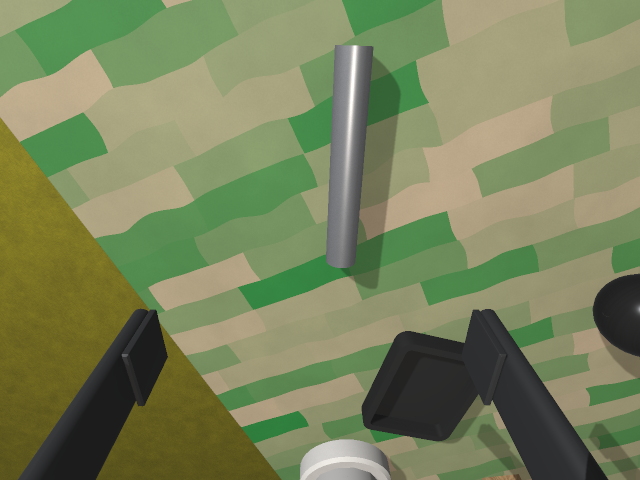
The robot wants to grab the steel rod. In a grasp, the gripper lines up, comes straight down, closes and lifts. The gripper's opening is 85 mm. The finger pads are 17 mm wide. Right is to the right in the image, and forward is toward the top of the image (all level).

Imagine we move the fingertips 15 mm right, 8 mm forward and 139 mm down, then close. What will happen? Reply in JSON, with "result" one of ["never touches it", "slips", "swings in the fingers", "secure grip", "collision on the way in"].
{"result": "secure grip"}

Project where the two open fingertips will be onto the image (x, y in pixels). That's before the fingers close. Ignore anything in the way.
[270, 164] and [411, 165]

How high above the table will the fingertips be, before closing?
9 mm

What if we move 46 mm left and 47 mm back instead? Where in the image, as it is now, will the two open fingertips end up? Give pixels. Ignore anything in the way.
[52, 443] and [304, 442]

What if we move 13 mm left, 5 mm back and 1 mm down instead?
[120, 344] and [416, 344]

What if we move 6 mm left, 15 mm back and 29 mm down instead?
[182, 310] and [413, 310]

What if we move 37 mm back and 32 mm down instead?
[210, 349] and [420, 349]
